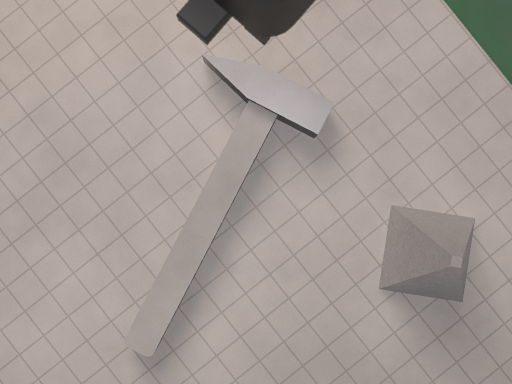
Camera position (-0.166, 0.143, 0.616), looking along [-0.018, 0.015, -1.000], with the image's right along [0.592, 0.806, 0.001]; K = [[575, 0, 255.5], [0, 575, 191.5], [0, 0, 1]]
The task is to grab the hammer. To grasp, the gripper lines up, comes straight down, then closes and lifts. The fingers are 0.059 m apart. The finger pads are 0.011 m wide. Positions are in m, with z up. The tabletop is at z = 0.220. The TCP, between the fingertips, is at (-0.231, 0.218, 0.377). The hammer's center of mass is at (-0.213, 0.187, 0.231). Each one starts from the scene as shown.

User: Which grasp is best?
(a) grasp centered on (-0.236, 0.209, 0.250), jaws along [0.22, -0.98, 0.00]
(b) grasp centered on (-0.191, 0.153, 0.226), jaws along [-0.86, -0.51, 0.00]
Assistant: (b)

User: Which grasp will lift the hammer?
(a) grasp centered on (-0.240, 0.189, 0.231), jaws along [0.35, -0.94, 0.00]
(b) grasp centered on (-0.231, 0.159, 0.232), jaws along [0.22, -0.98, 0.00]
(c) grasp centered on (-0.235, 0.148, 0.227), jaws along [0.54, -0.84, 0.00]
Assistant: (a)
